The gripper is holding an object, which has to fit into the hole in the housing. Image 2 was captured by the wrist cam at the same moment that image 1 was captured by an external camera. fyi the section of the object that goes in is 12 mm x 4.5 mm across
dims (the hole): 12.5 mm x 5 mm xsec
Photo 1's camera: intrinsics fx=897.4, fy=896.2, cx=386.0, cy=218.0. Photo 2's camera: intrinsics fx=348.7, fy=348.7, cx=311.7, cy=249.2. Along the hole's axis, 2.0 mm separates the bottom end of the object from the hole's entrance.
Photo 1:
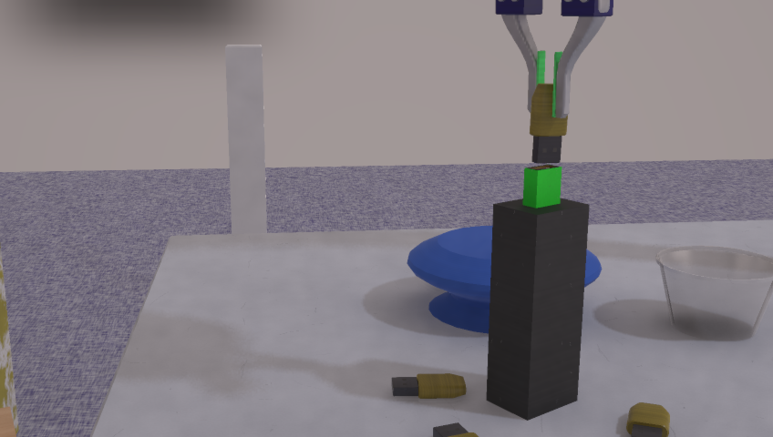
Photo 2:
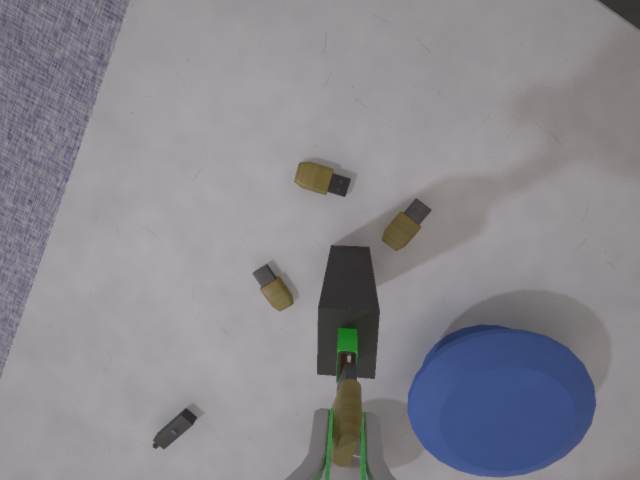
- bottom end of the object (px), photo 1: [545, 162]
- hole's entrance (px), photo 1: [543, 167]
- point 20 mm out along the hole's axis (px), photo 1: [545, 121]
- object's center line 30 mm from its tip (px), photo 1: [550, 93]
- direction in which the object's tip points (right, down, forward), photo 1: [-0.03, 0.98, 0.22]
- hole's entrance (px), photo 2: [346, 367]
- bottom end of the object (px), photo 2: [346, 374]
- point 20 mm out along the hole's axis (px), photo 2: [345, 404]
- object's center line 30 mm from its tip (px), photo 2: [345, 440]
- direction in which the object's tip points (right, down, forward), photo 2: [0.11, -0.33, 0.94]
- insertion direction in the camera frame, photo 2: [0.11, -0.30, 0.95]
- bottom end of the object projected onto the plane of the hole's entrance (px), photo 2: [346, 371]
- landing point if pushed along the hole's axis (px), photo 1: [545, 166]

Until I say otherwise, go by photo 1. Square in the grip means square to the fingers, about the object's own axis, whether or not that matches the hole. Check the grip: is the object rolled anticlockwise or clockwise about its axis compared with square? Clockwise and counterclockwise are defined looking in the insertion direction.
clockwise

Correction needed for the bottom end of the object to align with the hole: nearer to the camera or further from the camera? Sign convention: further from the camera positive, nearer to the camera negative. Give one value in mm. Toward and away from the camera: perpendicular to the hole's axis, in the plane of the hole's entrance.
-1.4

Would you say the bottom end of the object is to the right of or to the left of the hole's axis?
right

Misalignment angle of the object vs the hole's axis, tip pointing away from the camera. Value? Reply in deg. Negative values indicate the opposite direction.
-1.4

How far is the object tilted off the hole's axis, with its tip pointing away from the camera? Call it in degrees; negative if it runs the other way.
-1.4

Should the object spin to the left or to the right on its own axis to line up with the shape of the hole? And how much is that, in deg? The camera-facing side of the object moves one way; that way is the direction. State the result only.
right, 15.1°
